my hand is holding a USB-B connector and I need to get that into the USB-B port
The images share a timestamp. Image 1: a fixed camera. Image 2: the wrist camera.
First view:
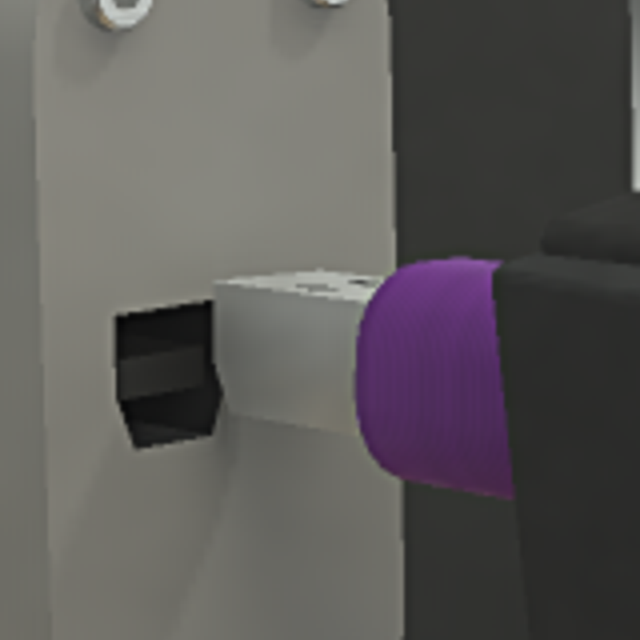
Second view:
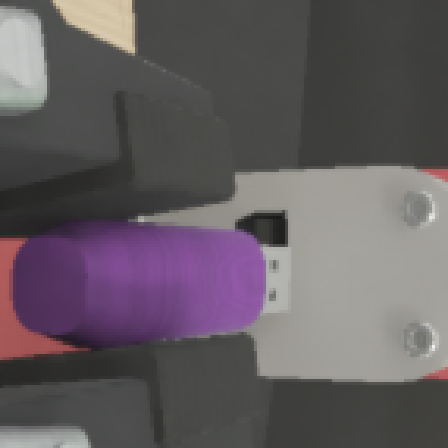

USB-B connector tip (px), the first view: [264, 341]
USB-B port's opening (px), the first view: [171, 374]
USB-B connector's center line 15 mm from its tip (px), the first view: [473, 374]
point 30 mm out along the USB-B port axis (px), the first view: [608, 449]
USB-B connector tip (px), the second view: [265, 278]
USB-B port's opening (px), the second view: [261, 242]
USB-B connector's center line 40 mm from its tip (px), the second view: [87, 284]
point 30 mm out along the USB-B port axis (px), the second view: [142, 237]
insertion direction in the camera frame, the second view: [0.58, -0.08, 0.81]
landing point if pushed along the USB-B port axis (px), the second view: [272, 278]
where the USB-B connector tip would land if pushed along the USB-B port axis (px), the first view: [232, 336]

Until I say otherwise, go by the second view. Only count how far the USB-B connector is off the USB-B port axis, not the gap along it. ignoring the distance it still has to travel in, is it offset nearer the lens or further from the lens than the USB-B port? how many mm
nearer the lens, 1.7 mm

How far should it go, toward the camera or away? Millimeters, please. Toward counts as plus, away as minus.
-1.7 mm

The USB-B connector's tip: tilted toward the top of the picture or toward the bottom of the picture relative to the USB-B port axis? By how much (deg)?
0°

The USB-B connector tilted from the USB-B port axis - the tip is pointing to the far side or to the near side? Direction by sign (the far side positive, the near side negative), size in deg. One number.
0

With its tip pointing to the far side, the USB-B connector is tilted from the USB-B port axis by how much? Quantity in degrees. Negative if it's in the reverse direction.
0

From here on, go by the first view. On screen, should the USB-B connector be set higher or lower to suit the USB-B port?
lower

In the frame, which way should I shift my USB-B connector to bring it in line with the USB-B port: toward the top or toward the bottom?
bottom
